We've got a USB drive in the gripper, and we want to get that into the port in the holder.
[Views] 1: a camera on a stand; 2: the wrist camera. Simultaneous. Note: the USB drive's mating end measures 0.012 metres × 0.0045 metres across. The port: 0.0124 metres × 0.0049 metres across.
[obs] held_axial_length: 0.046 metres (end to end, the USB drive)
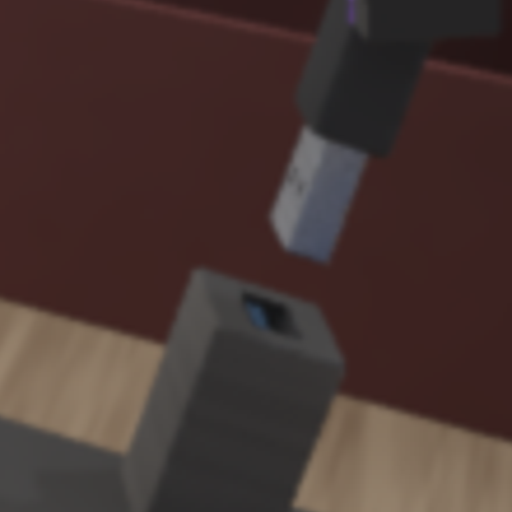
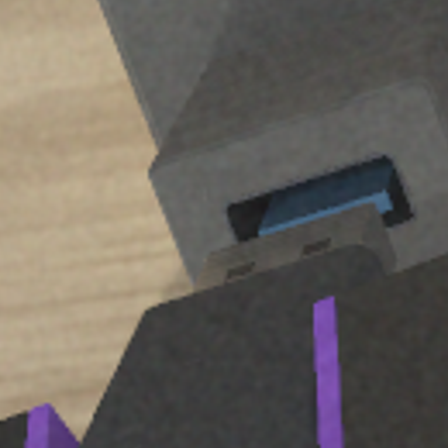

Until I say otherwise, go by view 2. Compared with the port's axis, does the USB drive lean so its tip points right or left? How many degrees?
0°

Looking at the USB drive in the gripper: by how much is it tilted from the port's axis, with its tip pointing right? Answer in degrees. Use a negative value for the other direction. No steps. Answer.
0
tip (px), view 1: x=298, y=241
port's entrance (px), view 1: x=270, y=315
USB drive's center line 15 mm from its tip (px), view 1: x=350, y=102
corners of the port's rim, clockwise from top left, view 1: x=239, y=290, x=285, y=305, x=300, y=340, x=253, y=325
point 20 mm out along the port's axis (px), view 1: x=339, y=130
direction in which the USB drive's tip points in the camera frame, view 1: [-0.36, 0.91, 0.20]
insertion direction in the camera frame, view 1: [-0.36, 0.91, 0.20]
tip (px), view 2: x=303, y=256
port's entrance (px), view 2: x=318, y=212
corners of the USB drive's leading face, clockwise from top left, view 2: x=207, y=251, x=375, y=198, x=399, y=261, x=232, y=313
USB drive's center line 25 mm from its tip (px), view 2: x=241, y=428
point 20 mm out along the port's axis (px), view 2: x=275, y=333
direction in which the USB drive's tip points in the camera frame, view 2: [0.17, -0.15, 0.98]
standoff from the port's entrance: 8 mm
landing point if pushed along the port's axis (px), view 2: x=319, y=211
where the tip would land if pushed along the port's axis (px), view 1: x=270, y=315
